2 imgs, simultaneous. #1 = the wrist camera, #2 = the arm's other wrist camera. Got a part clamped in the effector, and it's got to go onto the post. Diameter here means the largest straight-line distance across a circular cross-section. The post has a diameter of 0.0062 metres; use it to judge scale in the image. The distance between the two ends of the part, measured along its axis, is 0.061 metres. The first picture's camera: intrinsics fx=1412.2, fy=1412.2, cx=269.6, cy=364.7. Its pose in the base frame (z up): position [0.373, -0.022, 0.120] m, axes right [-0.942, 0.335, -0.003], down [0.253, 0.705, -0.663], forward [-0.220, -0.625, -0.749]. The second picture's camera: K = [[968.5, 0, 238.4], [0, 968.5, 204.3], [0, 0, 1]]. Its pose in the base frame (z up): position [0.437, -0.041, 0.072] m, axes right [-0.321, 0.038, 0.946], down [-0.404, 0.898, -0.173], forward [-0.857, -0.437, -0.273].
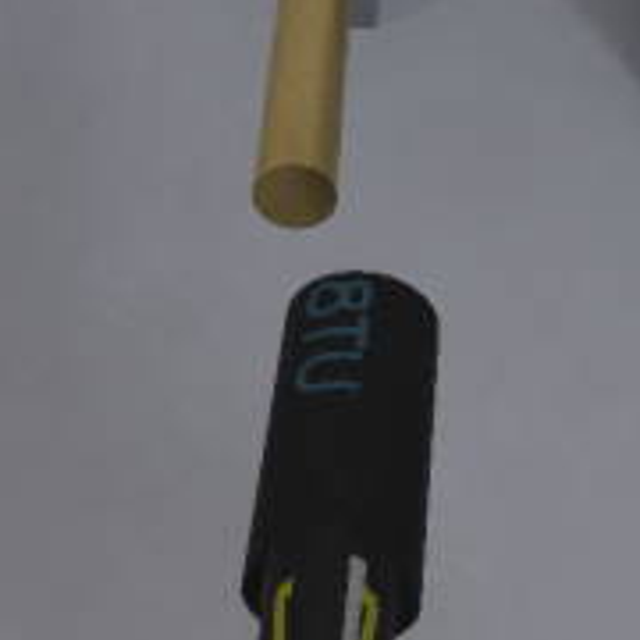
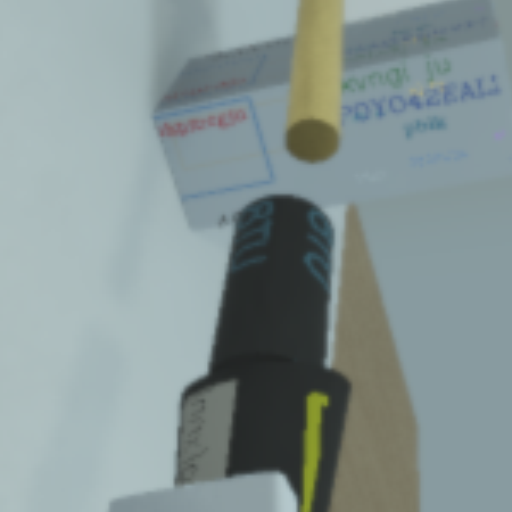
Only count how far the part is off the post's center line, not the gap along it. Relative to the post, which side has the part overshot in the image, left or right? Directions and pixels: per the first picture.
Right

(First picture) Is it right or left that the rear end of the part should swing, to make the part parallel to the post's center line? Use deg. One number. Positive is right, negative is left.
+3

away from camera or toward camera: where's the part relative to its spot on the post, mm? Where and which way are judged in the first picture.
away from camera, 4.1 mm

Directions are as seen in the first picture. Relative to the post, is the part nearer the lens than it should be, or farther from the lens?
Farther
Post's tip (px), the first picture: (294, 197)
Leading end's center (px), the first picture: (362, 322)
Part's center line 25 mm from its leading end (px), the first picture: (326, 631)
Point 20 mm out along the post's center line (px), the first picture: (272, 410)
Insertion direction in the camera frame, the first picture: [0.08, -0.75, 0.66]
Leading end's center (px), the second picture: (284, 232)
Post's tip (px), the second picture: (312, 141)
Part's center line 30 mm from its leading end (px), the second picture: (256, 459)
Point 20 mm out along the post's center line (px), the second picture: (303, 268)
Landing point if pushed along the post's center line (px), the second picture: (288, 184)
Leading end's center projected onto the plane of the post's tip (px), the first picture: (366, 244)
